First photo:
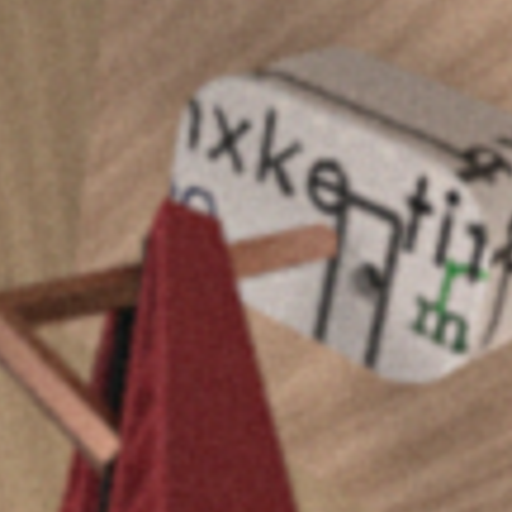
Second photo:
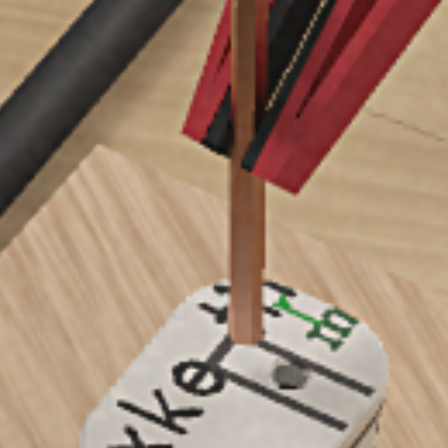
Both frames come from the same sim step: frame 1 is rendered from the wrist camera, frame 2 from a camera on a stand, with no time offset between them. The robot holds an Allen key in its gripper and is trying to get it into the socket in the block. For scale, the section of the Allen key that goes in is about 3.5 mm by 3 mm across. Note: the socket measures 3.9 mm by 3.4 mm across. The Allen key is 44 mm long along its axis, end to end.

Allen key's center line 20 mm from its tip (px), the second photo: (247, 169)
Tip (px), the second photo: (245, 337)
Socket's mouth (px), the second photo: (289, 374)
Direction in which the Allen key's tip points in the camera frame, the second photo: [0.03, 0.87, 0.49]
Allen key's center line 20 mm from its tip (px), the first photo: (183, 273)
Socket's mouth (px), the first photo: (363, 280)
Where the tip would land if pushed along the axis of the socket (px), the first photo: (352, 229)

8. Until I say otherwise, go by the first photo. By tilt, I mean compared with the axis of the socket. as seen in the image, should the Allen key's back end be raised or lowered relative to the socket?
it should be lowered.

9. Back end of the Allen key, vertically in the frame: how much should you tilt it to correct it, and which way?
5°, down
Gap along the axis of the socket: 4.3 mm
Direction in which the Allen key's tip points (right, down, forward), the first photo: [0.63, -0.16, 0.76]
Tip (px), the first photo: (324, 241)

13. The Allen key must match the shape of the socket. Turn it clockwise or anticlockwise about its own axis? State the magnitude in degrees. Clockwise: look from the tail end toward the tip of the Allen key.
Can't tell exactly from this view: probably between 7 deg anticlockwise and 37 deg anticlockwise. I'd look again from closer, or from another side.
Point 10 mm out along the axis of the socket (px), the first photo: (296, 311)
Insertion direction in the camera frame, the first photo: [0.66, -0.28, 0.70]

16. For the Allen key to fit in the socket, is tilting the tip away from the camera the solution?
No
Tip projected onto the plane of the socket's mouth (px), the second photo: (240, 369)

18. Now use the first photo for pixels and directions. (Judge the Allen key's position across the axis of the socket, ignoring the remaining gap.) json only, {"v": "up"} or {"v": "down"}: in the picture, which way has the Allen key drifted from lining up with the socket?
{"v": "up"}
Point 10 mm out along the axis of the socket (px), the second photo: (302, 297)

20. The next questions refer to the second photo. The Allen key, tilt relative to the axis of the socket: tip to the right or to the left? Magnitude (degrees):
7 deg right

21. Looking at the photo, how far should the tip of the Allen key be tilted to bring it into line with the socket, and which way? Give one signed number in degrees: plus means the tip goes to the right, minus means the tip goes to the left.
-7°

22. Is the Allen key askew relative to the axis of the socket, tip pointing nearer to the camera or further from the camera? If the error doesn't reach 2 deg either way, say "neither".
Nearer

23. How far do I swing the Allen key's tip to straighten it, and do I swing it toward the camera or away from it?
3°, away from the camera
